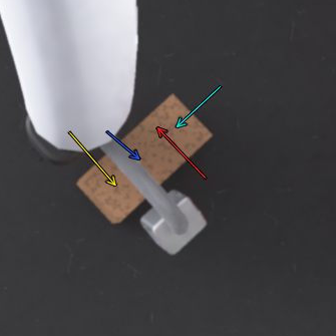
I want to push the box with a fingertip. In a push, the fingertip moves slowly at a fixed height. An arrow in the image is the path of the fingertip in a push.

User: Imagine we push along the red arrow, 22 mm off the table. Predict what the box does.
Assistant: It slides, and turns counterclockwise by about 35° (seen from above).
